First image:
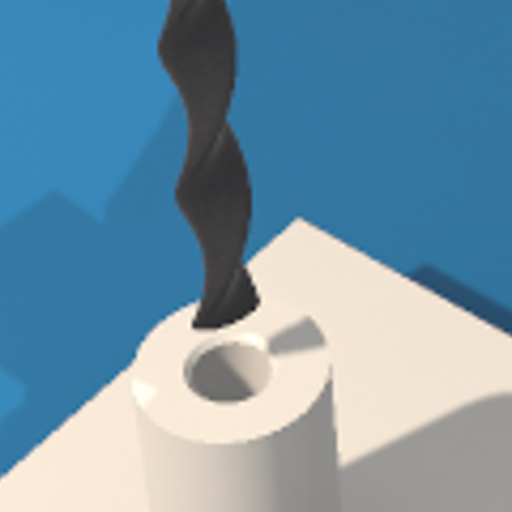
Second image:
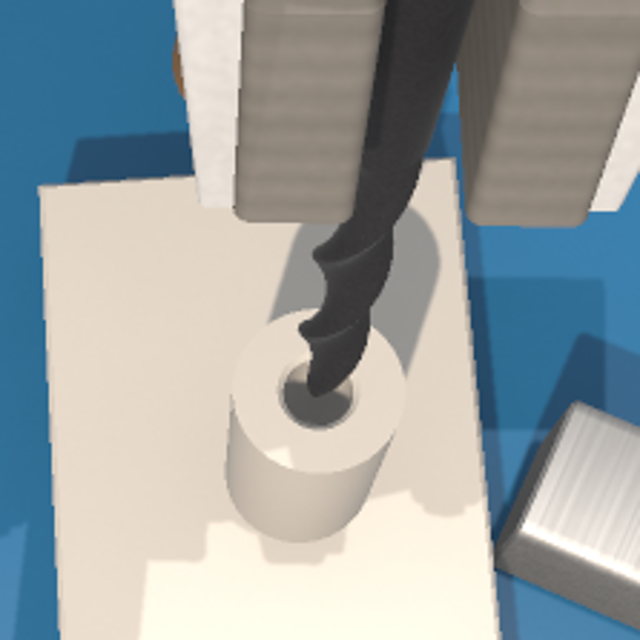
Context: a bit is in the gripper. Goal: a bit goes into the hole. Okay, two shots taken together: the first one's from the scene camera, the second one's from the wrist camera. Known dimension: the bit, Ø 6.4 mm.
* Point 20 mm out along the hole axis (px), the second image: [338, 313]
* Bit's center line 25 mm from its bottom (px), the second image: [351, 257]
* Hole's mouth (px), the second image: [318, 390]
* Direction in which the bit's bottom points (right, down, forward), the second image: [0.04, 0.17, 0.98]
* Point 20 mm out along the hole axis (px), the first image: [212, 196]
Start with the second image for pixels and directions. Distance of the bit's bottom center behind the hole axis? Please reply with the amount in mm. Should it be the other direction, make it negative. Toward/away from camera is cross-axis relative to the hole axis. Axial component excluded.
0.1
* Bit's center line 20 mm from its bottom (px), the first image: [206, 139]
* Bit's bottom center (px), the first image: [226, 313]
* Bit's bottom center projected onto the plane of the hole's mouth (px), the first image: [231, 366]
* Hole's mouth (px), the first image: [231, 367]
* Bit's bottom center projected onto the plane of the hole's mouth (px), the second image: [318, 389]
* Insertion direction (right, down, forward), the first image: [0.02, 0.85, 0.53]
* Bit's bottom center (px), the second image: [324, 366]
